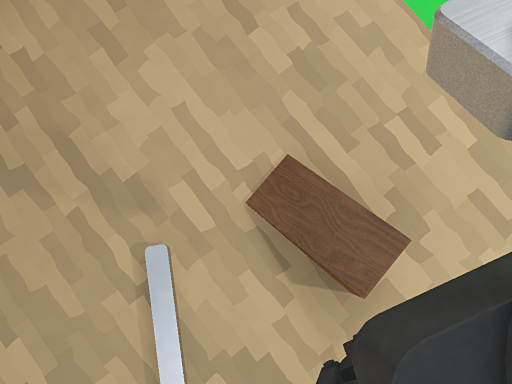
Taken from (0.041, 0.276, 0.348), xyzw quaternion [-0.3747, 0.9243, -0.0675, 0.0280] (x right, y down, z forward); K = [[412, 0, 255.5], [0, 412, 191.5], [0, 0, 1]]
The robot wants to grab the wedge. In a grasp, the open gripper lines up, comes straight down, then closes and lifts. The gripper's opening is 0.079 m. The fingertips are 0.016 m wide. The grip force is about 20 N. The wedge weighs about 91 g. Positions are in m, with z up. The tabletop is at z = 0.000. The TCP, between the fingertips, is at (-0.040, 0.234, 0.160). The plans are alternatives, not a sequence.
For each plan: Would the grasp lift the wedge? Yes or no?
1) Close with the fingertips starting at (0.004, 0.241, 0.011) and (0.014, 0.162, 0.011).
No
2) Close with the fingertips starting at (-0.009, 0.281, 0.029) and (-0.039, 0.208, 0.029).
No
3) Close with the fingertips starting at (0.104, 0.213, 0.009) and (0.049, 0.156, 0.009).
No
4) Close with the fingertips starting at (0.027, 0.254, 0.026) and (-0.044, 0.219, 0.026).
No
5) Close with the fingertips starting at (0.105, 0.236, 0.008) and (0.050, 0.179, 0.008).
No
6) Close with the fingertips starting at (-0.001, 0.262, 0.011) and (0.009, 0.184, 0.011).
Yes
